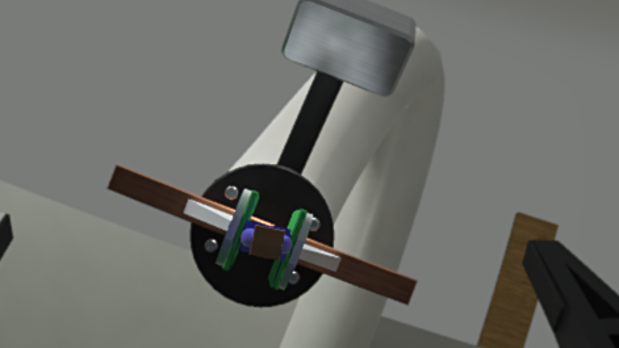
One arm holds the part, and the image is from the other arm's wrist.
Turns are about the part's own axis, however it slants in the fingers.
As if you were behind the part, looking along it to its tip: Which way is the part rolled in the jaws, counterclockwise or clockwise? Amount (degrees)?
Clockwise, 10°

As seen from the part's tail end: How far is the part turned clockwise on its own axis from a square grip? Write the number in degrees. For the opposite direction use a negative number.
10
